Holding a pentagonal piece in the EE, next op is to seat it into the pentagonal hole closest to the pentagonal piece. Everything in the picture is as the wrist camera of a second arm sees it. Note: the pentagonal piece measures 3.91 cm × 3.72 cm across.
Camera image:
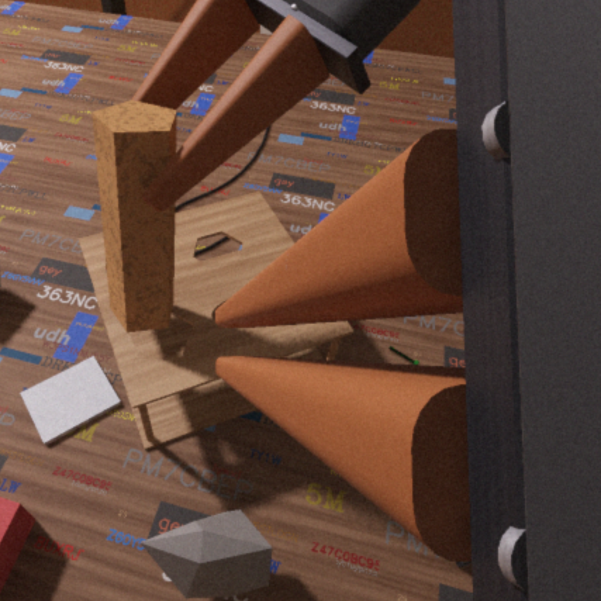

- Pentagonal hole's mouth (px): (160, 333)
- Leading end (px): (143, 311)
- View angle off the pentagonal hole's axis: 35.2°
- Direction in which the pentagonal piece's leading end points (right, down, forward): [-0.07, 0.74, 0.67]
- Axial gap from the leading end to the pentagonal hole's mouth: 6.0 mm
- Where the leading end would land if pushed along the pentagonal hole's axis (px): (144, 317)
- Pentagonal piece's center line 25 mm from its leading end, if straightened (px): (138, 285)
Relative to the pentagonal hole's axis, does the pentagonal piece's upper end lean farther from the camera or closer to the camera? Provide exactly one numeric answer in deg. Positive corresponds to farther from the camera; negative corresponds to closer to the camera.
10.1
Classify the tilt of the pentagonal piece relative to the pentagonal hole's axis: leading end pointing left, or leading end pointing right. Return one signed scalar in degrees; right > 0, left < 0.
-6.3
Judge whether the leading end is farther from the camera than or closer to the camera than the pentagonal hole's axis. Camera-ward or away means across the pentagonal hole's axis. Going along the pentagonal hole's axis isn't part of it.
Farther
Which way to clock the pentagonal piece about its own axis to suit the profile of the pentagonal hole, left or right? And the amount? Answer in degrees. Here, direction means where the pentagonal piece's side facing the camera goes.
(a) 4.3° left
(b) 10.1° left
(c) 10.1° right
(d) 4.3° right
b
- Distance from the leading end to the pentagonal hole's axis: 16.0 mm
